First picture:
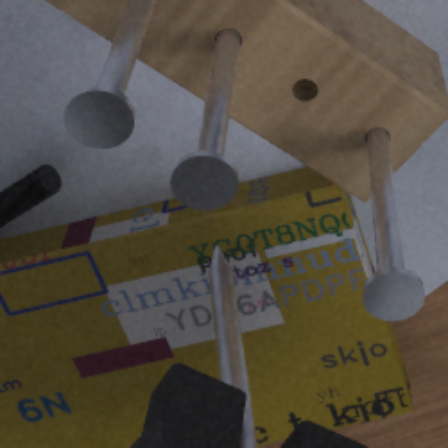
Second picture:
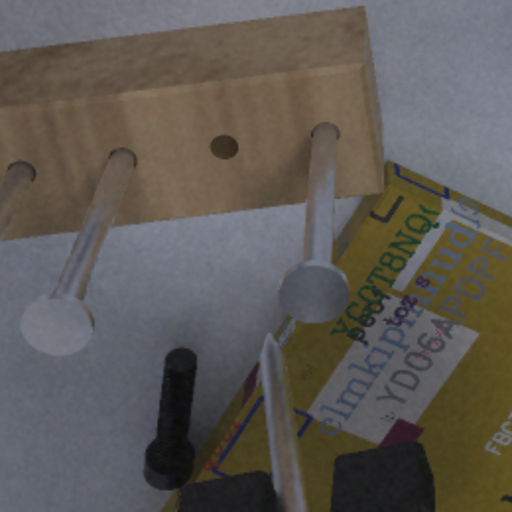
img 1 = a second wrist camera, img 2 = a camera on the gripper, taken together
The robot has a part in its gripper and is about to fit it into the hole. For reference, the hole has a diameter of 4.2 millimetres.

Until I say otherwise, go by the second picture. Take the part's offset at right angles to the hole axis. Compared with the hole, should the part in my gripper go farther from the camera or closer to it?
It should go closer to the camera.

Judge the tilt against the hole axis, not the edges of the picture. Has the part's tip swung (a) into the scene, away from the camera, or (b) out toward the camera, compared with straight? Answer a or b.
a

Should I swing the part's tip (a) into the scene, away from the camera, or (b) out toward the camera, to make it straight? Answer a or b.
b

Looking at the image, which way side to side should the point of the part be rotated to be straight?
Right

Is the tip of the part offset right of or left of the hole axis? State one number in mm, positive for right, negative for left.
11.4

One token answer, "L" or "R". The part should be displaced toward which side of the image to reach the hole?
L
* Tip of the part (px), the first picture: [217, 246]
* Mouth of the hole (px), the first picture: [305, 90]
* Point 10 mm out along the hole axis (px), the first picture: [304, 126]
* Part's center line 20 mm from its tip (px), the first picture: [230, 350]
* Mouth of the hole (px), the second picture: [224, 147]
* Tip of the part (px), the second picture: [269, 334]
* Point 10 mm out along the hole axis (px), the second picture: [214, 186]
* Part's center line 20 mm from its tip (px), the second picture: [282, 430]
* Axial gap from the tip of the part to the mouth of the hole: 9.8 mm
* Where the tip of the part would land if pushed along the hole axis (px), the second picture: [274, 289]
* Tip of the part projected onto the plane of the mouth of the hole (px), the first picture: [222, 206]
